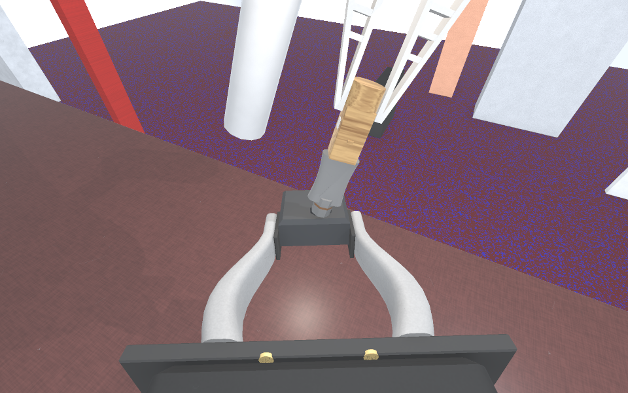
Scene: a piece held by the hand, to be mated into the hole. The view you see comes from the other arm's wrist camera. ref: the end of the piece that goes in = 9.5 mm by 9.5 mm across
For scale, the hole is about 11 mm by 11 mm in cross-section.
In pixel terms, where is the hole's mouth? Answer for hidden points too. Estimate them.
(320, 210)
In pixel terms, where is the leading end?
(320, 211)
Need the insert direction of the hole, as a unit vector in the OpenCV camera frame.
[0.02, 0.85, 0.53]
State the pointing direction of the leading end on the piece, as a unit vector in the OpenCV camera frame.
[-0.28, 0.78, 0.56]
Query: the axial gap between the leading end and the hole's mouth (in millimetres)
1.6
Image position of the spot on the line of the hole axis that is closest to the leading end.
(320, 207)
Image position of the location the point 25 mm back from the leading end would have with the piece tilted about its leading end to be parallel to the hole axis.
(319, 169)
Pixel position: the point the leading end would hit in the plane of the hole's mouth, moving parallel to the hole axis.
(320, 214)
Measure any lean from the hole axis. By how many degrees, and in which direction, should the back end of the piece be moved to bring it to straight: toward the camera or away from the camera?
4°, away from the camera
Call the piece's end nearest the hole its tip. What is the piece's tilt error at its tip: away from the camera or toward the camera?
The tip is off by 4° away from the camera.
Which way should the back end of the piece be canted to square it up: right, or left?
It should be canted left.
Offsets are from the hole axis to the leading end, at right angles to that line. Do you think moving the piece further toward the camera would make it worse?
Yes
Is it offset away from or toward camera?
Toward
